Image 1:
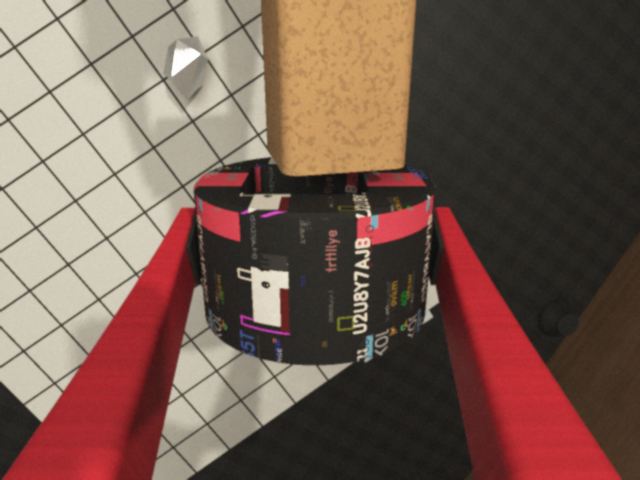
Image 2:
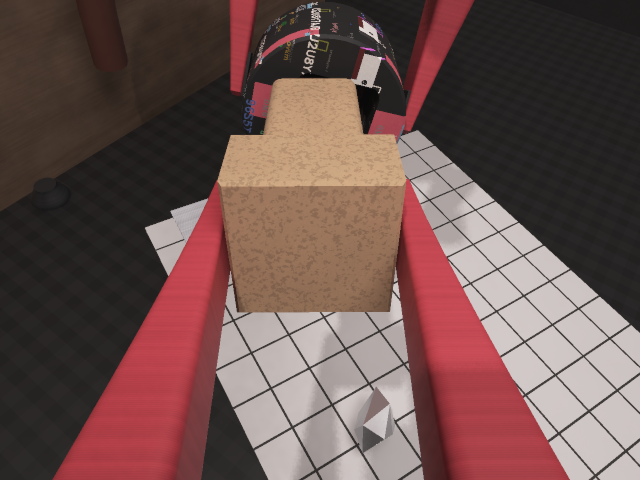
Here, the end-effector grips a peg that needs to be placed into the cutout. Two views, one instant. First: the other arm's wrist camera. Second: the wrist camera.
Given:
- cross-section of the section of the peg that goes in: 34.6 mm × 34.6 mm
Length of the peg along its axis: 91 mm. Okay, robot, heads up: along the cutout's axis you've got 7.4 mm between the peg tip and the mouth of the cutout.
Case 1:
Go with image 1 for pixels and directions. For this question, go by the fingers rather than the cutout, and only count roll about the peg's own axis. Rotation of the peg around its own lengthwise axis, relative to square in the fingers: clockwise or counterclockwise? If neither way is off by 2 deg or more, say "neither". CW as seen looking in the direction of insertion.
neither
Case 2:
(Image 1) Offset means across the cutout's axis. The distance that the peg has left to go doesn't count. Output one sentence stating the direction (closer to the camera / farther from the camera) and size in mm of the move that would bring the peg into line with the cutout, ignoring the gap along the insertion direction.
Move it 2.2 mm farther from the camera.
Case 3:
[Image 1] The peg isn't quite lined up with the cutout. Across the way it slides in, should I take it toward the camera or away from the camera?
away
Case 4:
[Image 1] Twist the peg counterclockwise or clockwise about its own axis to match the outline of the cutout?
clockwise
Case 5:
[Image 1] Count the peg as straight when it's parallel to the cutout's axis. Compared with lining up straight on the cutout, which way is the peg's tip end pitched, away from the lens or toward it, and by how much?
Away from the lens, 3°
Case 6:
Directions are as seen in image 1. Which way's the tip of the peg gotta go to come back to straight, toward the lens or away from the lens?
Toward
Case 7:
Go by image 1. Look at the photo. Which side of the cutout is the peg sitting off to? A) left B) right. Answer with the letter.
B
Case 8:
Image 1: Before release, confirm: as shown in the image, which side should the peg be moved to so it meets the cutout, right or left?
Left
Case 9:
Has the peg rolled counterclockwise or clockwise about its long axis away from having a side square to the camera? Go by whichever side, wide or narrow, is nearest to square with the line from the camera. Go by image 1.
counterclockwise
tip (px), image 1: [331, 155]
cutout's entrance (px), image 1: [305, 178]
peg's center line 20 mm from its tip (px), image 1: [332, 85]
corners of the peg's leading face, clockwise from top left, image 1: [265, 145], [368, 139], [409, 167], [284, 176]
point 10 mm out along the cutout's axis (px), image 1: [304, 145]
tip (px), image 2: [314, 118]
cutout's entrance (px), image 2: [330, 118]
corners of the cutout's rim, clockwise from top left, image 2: [299, 70], [382, 90], [358, 161], [282, 144]
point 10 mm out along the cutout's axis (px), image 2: [330, 130]
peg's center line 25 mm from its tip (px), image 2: [313, 146]
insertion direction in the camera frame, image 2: [0.01, -0.66, 0.75]
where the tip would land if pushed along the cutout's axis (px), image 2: [314, 110]
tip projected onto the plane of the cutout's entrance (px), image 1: [331, 180]
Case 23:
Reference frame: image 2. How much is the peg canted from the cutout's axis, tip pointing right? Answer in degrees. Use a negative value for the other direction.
-1
